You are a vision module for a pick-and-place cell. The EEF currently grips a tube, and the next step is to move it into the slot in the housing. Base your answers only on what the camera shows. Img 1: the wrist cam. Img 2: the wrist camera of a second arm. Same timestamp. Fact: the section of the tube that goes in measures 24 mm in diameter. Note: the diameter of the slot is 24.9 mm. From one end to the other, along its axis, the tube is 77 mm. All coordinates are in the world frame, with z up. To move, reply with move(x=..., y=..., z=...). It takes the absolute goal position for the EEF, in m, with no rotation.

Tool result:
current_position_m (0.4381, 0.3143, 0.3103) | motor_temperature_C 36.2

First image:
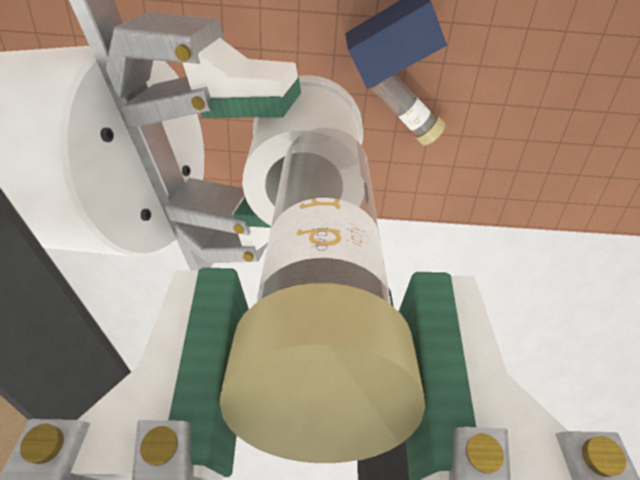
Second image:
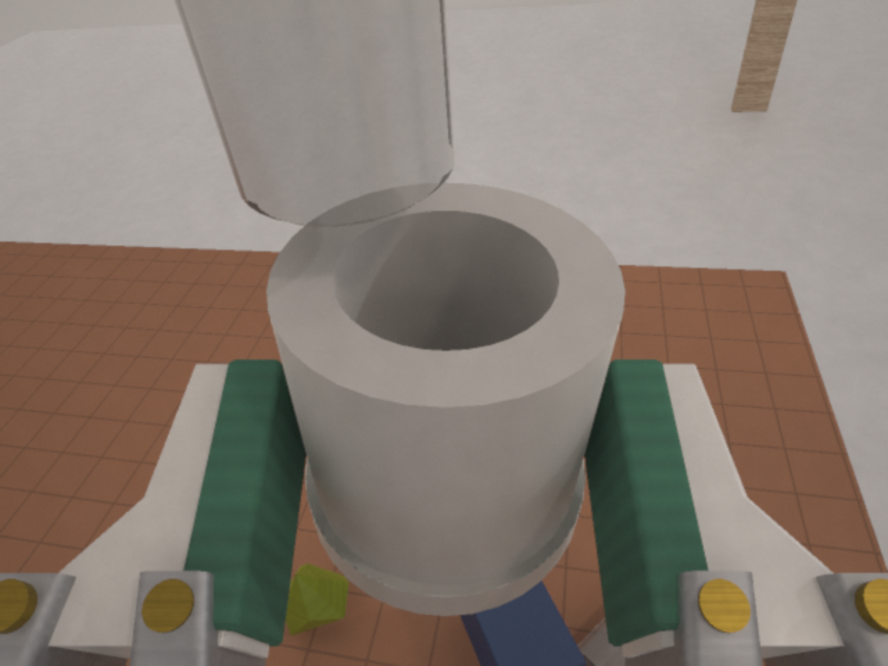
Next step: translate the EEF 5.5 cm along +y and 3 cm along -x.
move(x=0.4081, y=0.3693, z=0.3103)
